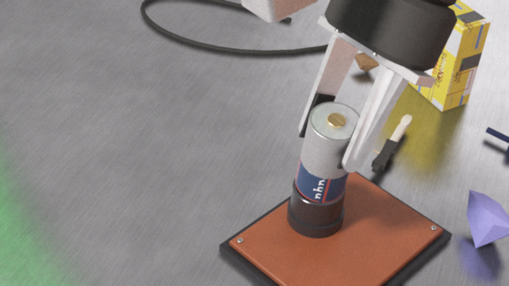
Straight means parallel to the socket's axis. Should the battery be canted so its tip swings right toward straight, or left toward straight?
Right
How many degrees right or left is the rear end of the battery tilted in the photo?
4° right.
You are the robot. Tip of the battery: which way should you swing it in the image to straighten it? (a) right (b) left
a
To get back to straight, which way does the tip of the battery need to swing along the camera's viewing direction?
Toward the camera
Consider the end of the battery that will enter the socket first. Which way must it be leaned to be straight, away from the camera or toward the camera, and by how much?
Toward the camera, 8°
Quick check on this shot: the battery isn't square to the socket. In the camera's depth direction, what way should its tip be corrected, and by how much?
Toward the camera, 8°
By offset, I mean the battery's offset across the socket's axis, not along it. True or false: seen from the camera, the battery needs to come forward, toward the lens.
False
